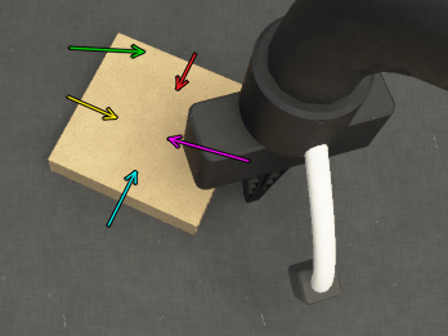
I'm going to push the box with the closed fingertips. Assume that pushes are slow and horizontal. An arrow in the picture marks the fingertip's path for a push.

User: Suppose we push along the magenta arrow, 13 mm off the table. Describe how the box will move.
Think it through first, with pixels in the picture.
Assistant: The push goes from [248, 161] to [169, 138].
In the picture, it goes mostly left.
The center of mass is at [155, 130].
The push's line passes through the center of mass.
Pushing left, through the center of mass, slides it with almost no turn.
Answer: It slides along with almost no turn.
